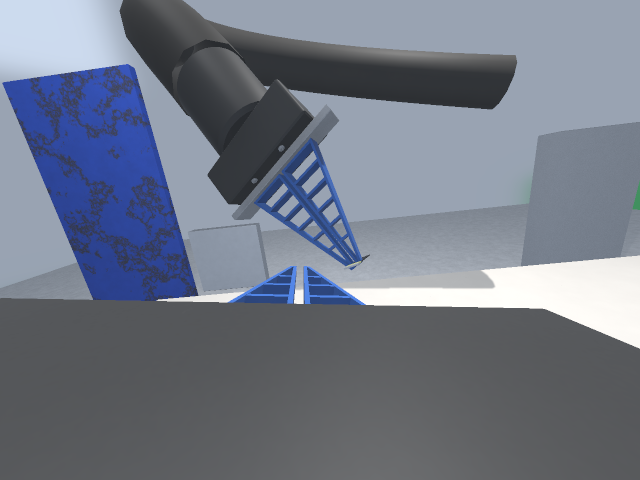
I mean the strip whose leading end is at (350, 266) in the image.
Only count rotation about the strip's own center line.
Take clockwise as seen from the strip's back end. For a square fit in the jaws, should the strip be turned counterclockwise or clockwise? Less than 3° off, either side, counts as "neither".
Clockwise
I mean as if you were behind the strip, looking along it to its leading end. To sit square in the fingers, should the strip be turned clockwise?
Yes
